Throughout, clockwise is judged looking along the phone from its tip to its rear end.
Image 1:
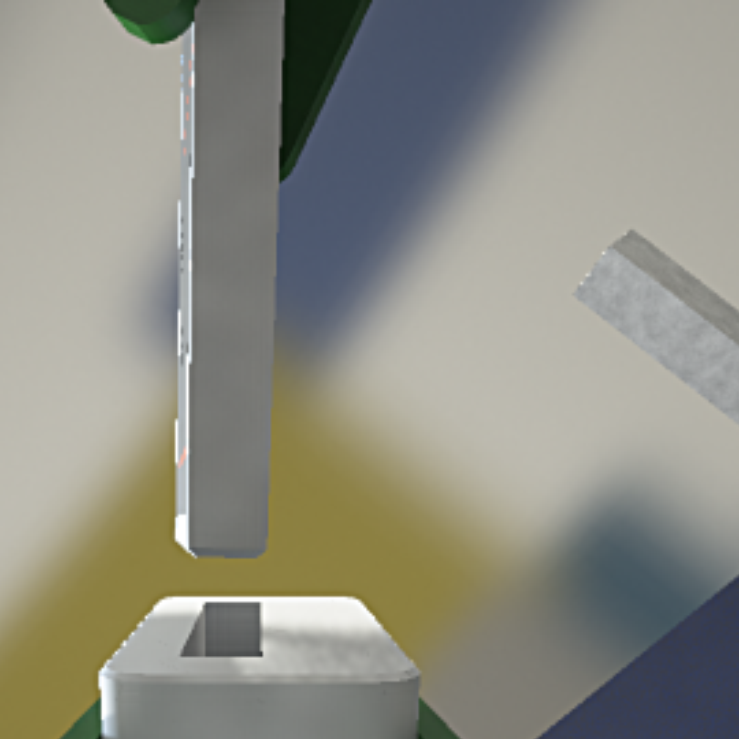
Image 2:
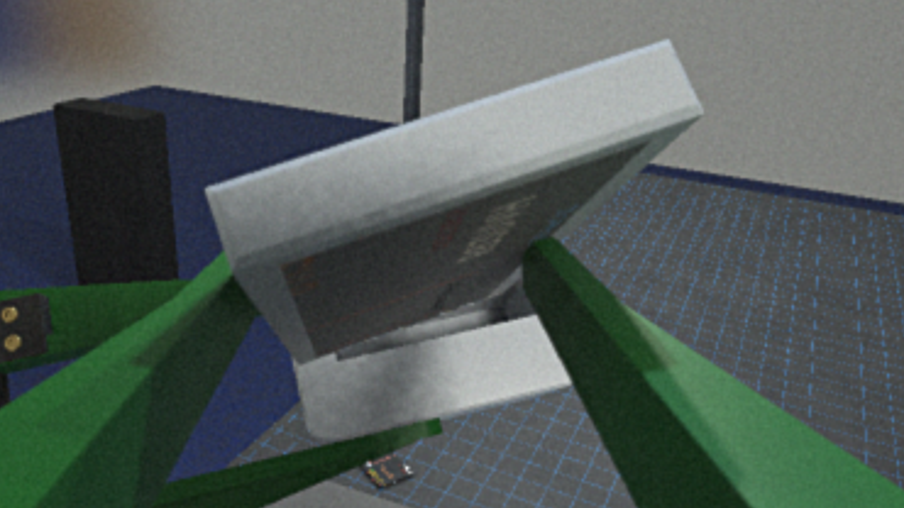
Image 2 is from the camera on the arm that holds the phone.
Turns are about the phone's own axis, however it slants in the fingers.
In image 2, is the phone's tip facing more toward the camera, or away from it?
away
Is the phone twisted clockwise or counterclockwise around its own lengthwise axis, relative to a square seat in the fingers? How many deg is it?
21 degrees clockwise
